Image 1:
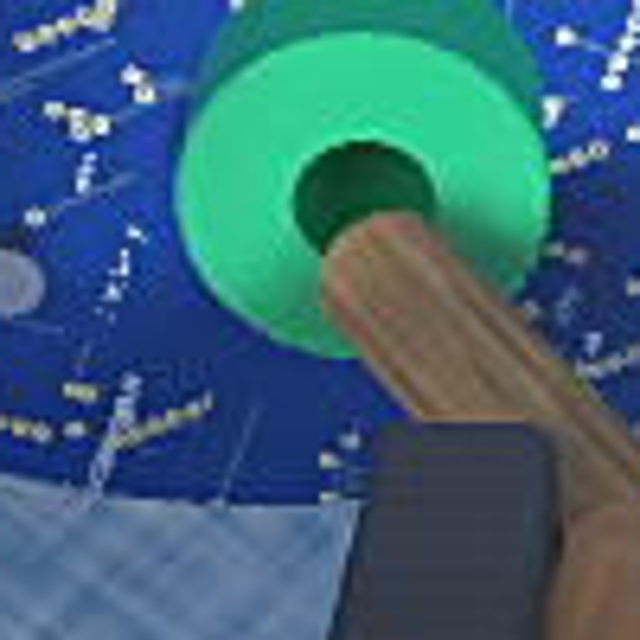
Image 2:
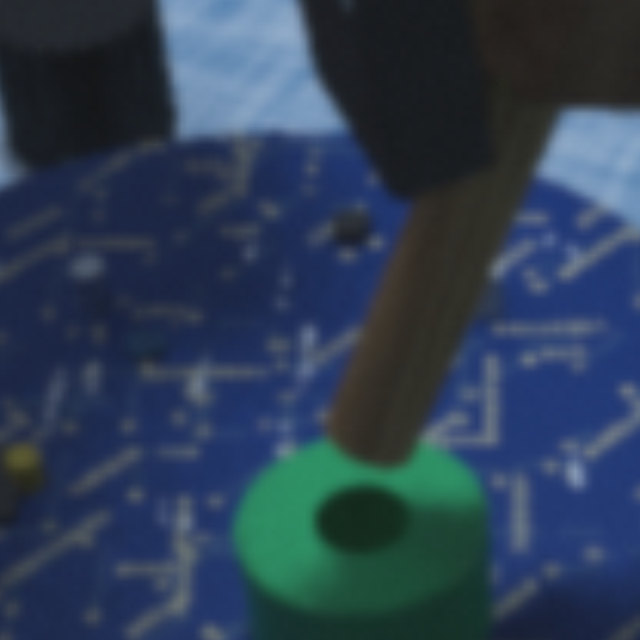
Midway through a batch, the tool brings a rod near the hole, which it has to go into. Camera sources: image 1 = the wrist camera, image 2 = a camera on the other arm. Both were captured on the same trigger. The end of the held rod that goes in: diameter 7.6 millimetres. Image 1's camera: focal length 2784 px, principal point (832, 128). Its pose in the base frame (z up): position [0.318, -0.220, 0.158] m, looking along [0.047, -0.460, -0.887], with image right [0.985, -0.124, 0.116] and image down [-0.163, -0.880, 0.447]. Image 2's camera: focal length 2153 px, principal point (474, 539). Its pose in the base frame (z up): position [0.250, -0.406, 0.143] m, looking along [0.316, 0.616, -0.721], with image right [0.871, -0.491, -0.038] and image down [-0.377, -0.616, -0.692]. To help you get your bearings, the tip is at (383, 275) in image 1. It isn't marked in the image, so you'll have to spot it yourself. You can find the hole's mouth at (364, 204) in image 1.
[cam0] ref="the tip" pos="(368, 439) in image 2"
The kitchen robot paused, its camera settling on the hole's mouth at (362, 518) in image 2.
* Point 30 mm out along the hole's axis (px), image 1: (343, 507)
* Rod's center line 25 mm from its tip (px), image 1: (594, 506)
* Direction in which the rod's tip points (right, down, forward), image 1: [-0.52, -0.39, 0.76]
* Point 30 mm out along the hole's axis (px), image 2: (330, 224)
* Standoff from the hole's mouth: 8 mm
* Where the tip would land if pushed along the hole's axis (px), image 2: (376, 513)
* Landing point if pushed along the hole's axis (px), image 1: (387, 202)
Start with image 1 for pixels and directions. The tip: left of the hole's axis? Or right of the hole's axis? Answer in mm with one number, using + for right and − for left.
1
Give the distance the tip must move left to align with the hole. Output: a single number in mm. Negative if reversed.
1
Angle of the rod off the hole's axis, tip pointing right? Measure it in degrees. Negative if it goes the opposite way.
-24
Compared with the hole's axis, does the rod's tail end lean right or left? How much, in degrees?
Right, 24°
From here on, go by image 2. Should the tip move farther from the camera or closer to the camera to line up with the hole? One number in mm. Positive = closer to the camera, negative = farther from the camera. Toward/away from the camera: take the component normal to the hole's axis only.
0
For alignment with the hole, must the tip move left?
Yes
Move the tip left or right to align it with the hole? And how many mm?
Left, 1 mm
